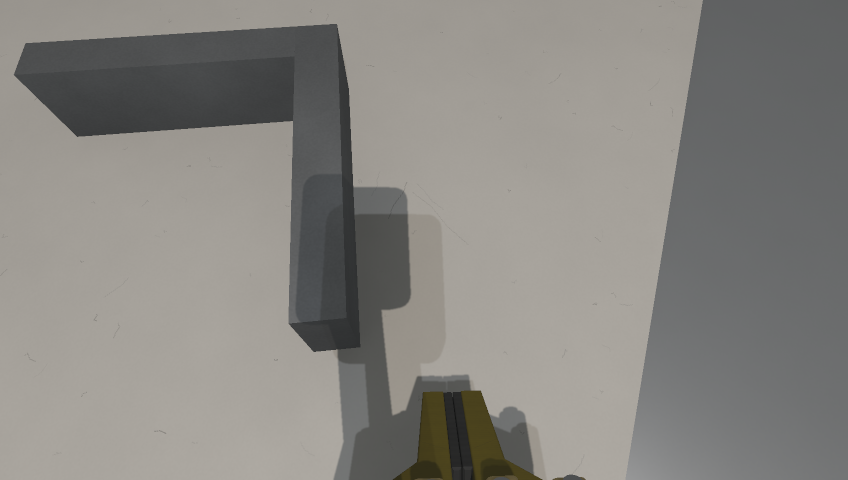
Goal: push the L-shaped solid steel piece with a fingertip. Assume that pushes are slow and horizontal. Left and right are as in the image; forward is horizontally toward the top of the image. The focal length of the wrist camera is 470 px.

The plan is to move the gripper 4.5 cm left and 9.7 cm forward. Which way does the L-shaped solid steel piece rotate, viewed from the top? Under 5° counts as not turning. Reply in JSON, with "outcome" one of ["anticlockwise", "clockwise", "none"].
{"outcome": "none"}

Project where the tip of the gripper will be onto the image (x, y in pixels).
(325, 136)

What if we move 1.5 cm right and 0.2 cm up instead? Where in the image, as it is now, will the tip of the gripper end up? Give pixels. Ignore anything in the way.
(503, 408)

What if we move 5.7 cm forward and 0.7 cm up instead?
(448, 221)

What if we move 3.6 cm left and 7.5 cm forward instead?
(346, 188)

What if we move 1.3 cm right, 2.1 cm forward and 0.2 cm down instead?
(491, 339)
